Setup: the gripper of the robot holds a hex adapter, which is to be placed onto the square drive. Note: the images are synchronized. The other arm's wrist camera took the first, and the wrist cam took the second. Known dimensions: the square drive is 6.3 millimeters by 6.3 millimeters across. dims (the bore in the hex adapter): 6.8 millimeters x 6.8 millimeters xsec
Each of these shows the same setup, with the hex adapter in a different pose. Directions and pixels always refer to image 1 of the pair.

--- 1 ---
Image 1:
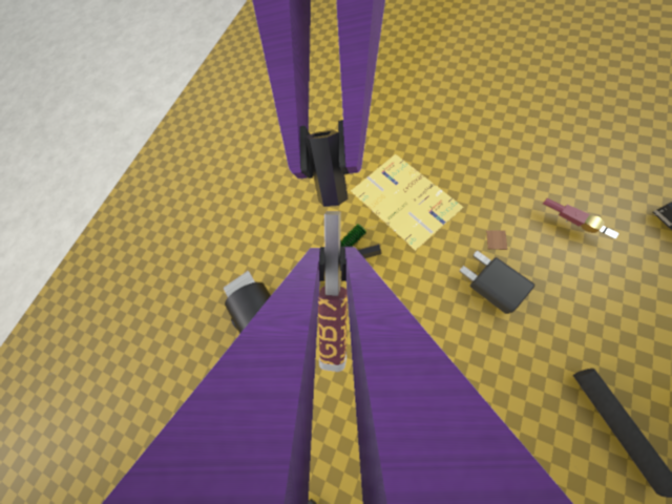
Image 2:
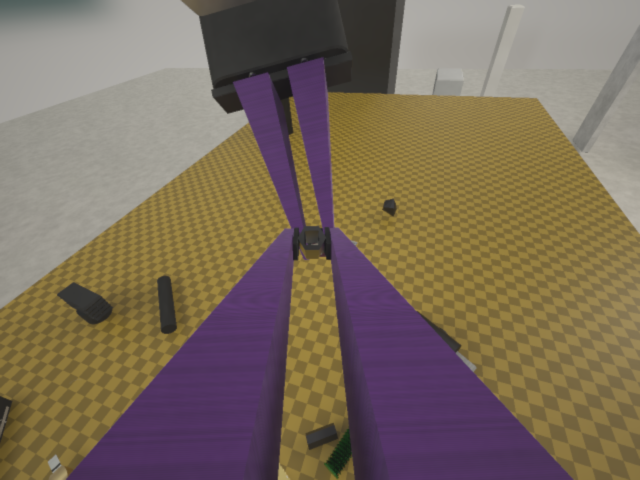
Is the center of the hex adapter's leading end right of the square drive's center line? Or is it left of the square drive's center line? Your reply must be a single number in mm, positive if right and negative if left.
0
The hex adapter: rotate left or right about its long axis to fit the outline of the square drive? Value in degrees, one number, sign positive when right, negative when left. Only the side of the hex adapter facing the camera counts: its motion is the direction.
0
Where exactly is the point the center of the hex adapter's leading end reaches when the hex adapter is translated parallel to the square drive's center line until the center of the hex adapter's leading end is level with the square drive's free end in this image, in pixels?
[333, 213]
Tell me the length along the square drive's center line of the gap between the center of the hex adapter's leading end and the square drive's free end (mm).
6 mm

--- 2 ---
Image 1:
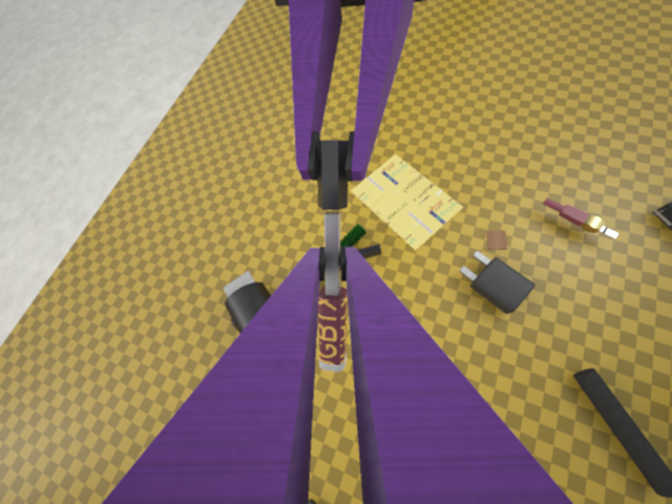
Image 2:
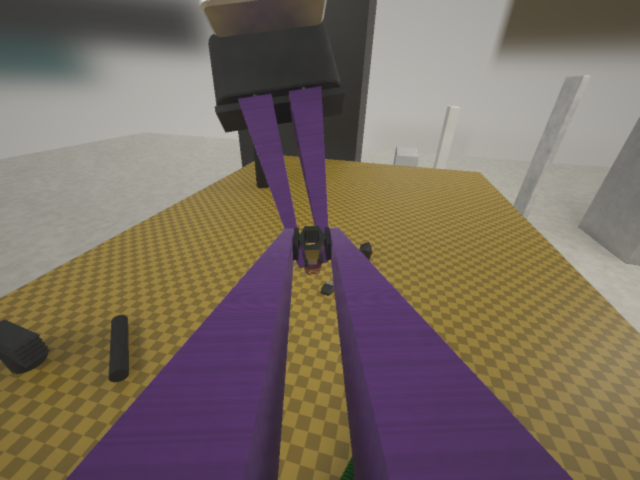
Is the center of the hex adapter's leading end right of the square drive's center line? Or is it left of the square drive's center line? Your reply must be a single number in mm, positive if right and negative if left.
0
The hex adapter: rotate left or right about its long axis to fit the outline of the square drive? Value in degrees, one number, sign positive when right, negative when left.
0
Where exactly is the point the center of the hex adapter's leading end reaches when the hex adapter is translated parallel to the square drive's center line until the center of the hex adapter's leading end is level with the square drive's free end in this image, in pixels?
[332, 212]
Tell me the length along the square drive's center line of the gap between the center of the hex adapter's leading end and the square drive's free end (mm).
3 mm
